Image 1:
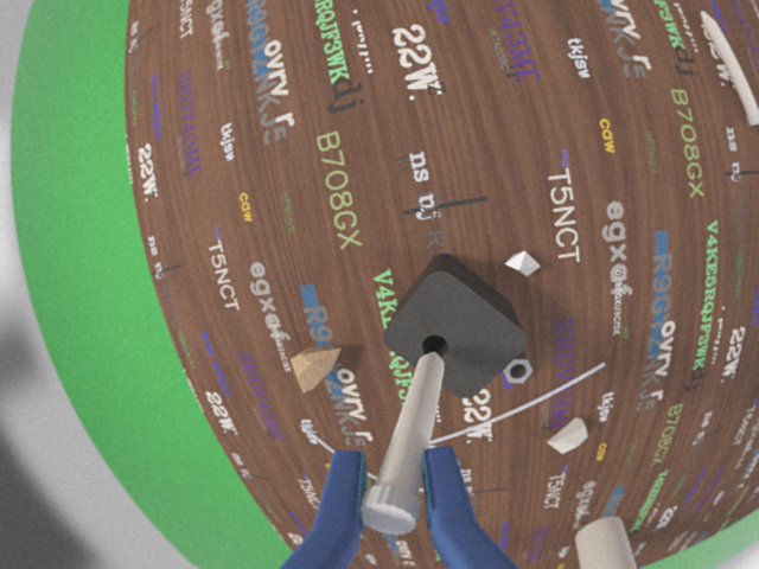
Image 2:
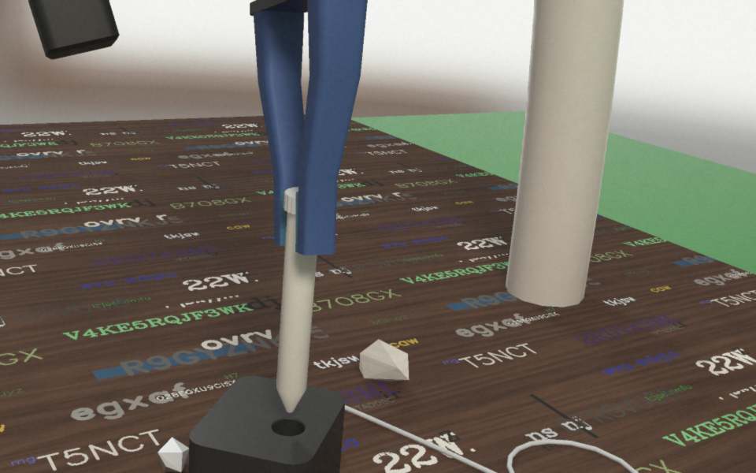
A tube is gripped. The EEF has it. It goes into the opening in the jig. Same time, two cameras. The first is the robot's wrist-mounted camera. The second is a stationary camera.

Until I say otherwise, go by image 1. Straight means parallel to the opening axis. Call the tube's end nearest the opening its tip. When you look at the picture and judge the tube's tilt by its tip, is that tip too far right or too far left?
The tip is too far right.
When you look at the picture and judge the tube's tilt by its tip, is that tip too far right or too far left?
The tip is too far right.
